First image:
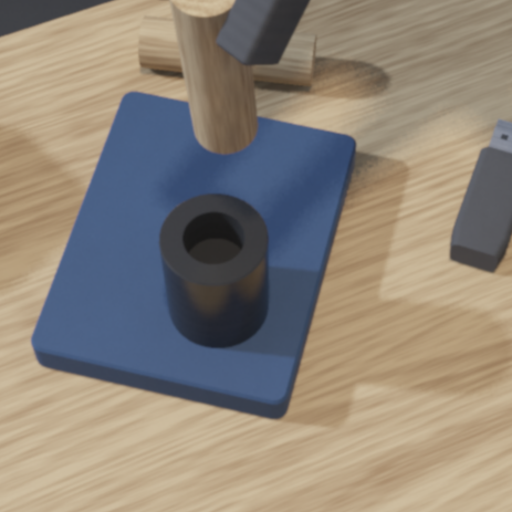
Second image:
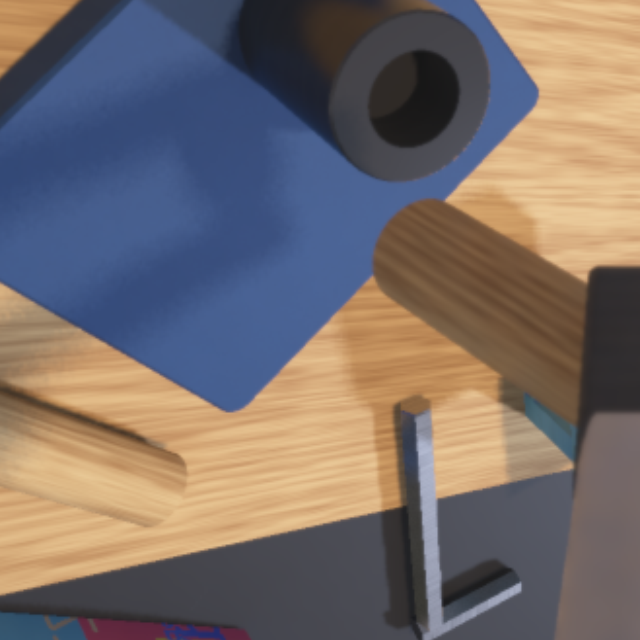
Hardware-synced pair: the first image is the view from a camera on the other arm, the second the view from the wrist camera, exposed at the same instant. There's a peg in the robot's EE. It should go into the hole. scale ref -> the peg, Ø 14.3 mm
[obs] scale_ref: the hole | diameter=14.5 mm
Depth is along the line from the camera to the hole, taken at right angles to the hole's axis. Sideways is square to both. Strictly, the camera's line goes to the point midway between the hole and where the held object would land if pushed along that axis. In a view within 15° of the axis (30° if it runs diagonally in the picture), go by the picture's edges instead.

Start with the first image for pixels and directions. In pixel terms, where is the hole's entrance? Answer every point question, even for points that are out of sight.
[213, 237]

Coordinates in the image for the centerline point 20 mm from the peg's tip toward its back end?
[218, 73]

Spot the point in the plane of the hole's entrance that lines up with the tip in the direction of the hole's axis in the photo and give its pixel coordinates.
[228, 184]

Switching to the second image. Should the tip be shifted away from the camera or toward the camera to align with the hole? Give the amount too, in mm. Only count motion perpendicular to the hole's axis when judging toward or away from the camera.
1.1 mm away

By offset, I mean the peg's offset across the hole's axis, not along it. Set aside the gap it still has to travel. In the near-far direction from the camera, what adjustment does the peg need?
Move it farther from the camera.

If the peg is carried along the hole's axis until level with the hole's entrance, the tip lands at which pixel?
[340, 179]

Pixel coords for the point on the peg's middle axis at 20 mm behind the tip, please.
[521, 315]

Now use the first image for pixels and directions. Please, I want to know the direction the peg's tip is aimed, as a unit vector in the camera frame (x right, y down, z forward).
[0.03, 0.32, 0.95]

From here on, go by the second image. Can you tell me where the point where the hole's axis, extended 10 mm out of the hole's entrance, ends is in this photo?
[452, 127]

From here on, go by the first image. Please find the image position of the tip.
[225, 125]

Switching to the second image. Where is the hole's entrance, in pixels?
[415, 100]

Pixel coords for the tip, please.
[420, 251]

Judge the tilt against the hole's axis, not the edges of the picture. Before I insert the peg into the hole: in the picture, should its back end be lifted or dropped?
Dropped

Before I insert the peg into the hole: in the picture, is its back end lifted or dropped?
Lifted

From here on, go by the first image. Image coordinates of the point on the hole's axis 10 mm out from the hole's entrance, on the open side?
[211, 213]

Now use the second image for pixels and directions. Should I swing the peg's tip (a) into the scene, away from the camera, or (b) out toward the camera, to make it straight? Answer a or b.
a
